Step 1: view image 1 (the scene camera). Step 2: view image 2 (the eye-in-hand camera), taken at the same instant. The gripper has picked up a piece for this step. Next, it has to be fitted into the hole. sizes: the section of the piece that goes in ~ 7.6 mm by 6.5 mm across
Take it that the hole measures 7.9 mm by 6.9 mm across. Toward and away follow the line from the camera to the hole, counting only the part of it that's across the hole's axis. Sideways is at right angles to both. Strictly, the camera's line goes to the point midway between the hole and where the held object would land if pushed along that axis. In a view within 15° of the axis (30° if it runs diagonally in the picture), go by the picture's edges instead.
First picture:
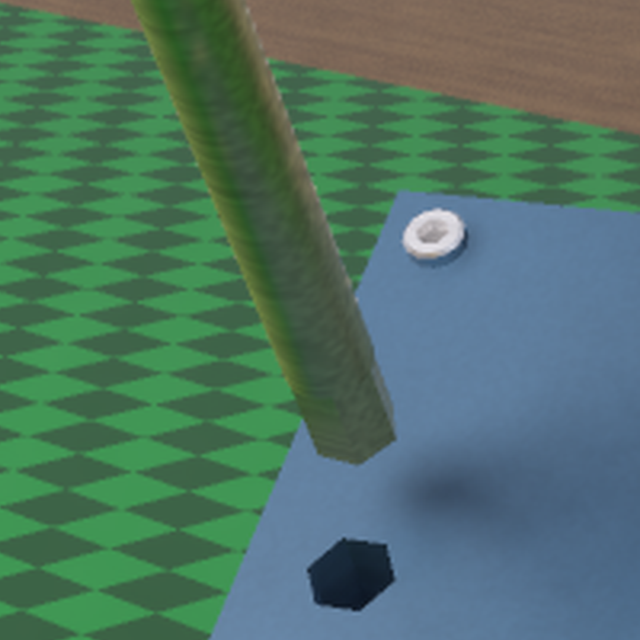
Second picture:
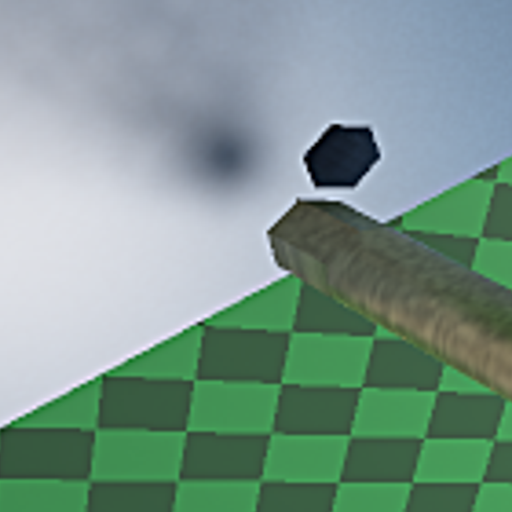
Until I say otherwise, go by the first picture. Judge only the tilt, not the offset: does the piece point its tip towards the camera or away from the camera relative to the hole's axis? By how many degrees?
Away, 3°
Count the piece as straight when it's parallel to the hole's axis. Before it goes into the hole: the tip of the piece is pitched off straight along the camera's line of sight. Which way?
Away from the lens
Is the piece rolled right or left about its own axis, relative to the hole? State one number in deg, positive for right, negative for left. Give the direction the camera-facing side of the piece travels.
-6
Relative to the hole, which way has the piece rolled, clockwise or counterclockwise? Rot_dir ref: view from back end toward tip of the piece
Clockwise
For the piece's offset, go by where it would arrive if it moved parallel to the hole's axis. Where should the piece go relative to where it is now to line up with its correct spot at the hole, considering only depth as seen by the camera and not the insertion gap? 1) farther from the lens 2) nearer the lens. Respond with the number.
2
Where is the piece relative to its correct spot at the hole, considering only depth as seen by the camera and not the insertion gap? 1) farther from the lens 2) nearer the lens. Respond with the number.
1
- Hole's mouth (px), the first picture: [351, 574]
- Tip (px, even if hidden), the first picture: [356, 432]
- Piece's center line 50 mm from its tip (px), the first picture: [201, 34]
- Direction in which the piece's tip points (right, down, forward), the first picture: [0.31, 0.56, 0.76]
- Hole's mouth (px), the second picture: [342, 156]
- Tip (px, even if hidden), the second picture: [305, 231]
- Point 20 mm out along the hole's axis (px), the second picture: [463, 226]
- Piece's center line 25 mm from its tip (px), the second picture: [477, 325]
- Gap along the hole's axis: 8.4 mm
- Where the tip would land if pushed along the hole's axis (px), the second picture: [257, 199]
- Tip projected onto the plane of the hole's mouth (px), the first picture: [380, 492]
